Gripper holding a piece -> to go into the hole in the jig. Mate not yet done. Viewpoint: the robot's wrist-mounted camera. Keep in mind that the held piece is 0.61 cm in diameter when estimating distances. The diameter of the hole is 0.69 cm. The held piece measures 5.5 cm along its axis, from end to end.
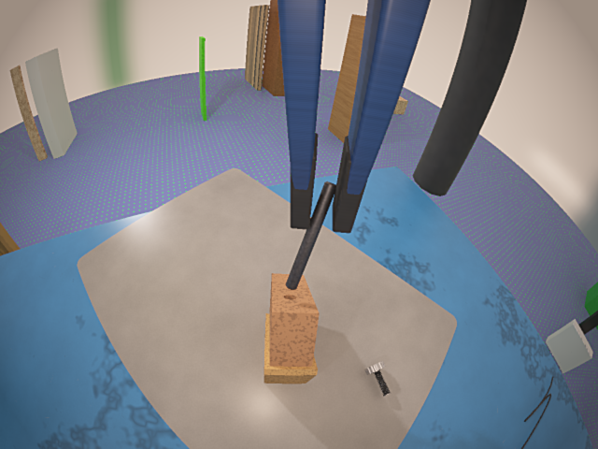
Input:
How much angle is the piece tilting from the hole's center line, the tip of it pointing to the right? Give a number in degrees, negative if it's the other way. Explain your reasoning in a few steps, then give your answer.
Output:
Tip at [290, 287]
50 mm back along its center line: [327, 193]
If it were straight, that would be at [298, 186]
The difference has a component of 28.7 px to the right
At about 2.16 px/mm, that's 28.7 / 2.16 = 13.3 mm
Its tail end leans asin(13.3 / 50) = 15° that way, so its tip points to the left
So: -15

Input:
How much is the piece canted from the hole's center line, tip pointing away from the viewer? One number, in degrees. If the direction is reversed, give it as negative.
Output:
6

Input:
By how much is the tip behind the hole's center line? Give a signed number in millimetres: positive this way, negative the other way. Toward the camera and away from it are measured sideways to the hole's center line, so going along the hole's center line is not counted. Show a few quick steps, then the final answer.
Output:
Tip at [290, 287], hole at [290, 296]
Gap along the axis ≈ 8.3 mm
Pushed straight in, it lands at [289, 302]
Its miss has a component of 5.7 px toward the viewer
Scale that way ≈ 0.75 px/mm
Offset = 5.7 / 0.75 = 7.6 mm
So: -7.6

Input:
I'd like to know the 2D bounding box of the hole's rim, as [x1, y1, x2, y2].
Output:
[283, 294, 296, 299]

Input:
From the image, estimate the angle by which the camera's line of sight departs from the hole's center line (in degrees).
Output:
67

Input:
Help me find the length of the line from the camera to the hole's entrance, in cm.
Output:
13.7 cm
